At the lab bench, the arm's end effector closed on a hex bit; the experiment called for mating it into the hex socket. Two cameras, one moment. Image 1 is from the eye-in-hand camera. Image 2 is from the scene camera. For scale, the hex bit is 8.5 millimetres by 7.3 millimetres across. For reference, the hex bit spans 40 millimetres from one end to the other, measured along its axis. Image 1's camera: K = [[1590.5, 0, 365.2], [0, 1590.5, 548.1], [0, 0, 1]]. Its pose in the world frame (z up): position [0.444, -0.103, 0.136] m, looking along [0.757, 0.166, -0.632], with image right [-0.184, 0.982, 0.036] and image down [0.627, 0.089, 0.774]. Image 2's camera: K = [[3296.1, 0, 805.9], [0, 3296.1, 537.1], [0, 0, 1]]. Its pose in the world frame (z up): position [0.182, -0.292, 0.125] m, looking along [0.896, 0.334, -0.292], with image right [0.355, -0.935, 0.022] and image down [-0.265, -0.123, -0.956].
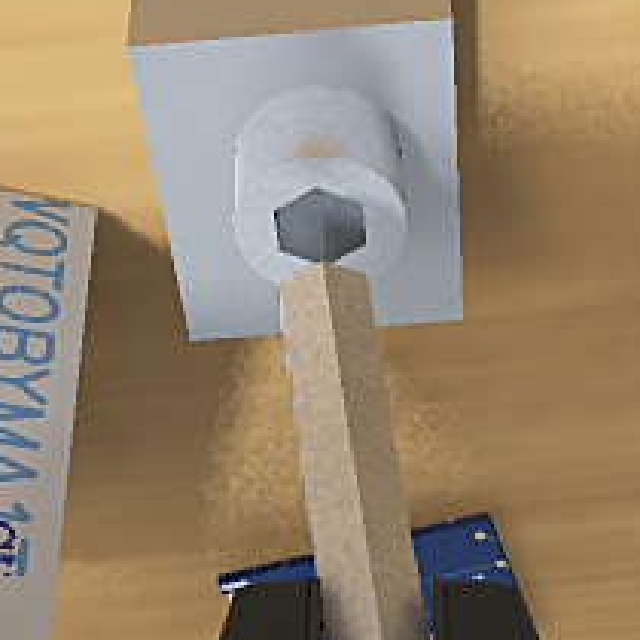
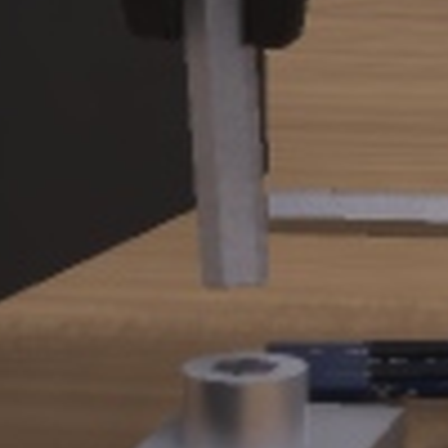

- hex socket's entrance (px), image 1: [320, 227]
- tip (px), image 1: [322, 289]
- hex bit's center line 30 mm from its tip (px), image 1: [370, 601]
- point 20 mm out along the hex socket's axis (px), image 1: [325, 385]
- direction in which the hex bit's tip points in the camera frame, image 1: [-0.13, -0.86, 0.49]
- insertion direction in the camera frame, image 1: [-0.04, -0.77, 0.63]
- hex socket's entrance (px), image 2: [244, 367]
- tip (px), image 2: [236, 286]
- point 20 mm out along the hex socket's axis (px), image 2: [240, 210]
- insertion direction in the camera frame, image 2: [-0.02, 0.96, 0.29]
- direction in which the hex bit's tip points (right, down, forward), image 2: [0.05, 0.99, 0.12]
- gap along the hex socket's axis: 10.8 mm
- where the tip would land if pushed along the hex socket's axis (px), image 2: [238, 371]
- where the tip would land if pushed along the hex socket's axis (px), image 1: [319, 207]
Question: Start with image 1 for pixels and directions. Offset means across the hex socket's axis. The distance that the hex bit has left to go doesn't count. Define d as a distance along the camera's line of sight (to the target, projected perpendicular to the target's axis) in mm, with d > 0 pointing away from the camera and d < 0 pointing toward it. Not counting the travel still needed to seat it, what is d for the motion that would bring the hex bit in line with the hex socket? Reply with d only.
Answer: 2.3
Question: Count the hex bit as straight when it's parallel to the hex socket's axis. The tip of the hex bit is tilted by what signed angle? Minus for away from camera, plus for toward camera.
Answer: +9°
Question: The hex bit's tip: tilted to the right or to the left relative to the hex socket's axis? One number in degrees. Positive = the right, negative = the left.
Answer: -6
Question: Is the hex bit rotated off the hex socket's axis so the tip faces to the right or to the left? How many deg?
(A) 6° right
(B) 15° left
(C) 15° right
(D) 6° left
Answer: D
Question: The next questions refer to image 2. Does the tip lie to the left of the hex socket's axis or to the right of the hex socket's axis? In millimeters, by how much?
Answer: left, 0.8 mm
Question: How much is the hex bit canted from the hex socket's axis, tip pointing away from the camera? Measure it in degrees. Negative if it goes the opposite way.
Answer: -11
